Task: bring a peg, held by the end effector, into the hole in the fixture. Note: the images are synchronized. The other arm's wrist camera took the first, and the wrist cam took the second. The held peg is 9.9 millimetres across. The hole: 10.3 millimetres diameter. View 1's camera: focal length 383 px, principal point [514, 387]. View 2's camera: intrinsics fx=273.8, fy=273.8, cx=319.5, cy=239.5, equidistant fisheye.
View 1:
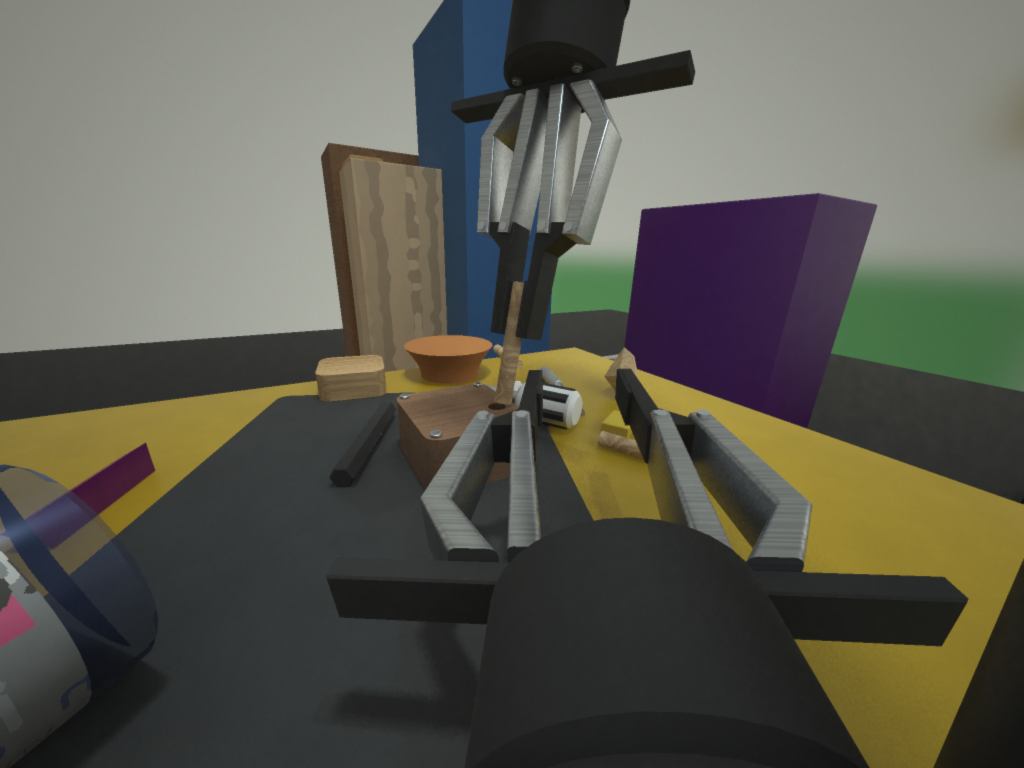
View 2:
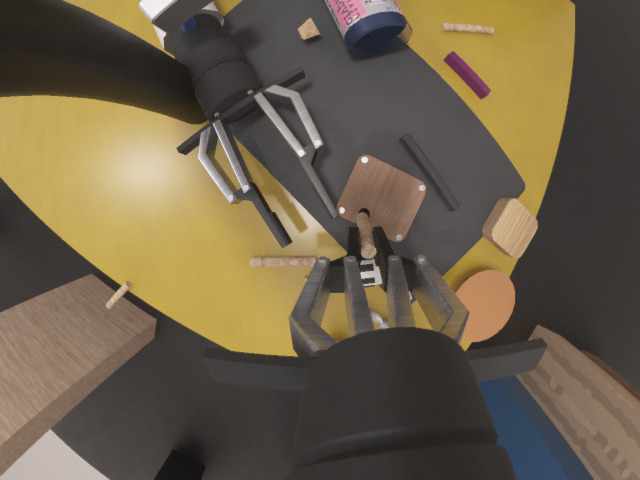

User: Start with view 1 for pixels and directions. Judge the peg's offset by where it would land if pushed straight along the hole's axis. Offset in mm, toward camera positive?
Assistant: -1.6 mm
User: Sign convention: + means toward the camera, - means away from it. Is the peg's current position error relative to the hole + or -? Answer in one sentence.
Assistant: The error is -.
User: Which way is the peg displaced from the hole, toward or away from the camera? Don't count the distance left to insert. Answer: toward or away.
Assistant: away
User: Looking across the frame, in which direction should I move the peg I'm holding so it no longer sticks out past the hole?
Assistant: To the left.
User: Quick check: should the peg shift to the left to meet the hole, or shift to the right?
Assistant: It should shift to the left.
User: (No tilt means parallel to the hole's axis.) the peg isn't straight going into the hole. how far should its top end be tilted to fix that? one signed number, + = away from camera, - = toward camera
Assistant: -9.9°
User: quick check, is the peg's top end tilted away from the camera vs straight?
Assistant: yes
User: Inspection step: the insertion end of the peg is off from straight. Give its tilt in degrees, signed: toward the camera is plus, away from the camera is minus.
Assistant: 9.9°
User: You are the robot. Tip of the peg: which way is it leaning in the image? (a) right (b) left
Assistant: b
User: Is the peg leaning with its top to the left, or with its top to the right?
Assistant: Top to the right
